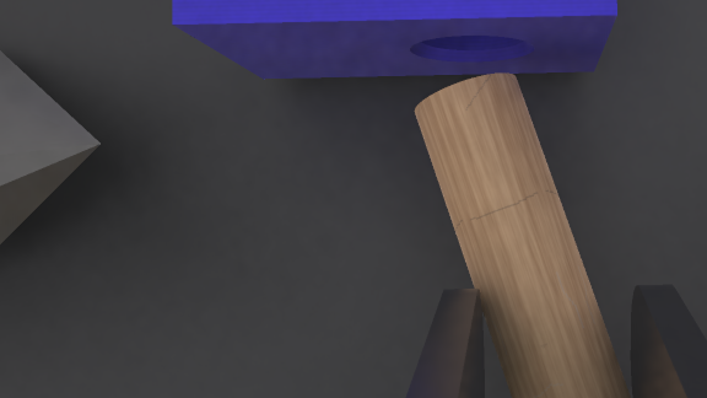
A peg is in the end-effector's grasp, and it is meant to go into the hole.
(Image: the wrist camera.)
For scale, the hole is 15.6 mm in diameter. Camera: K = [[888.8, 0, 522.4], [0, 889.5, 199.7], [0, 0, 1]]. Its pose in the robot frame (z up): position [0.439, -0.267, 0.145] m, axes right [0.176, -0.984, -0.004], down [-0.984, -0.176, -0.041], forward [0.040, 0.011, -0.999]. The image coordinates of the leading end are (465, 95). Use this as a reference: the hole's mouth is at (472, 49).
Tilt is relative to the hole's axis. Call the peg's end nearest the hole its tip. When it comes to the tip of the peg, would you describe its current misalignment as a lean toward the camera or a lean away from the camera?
Away

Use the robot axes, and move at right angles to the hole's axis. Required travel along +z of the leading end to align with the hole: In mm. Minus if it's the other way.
-6

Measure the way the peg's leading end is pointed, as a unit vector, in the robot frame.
[0.87, 0.49, -0.09]

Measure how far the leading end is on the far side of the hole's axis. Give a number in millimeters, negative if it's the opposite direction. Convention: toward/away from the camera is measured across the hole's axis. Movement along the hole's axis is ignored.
-5

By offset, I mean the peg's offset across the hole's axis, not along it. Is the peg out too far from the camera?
No

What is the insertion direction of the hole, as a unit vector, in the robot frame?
[0.98, 0.20, 0.00]

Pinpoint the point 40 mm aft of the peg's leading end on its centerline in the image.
(559, 363)

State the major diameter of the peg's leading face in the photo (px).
107 px

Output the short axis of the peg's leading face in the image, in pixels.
28 px

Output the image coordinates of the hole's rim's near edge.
(472, 38)

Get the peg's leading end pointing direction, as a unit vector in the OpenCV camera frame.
[-0.33, -0.94, 0.13]

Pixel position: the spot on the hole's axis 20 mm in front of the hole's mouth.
(475, 182)

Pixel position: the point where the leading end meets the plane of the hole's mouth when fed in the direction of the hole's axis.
(464, 41)

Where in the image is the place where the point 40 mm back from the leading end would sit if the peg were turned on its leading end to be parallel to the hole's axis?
(471, 376)
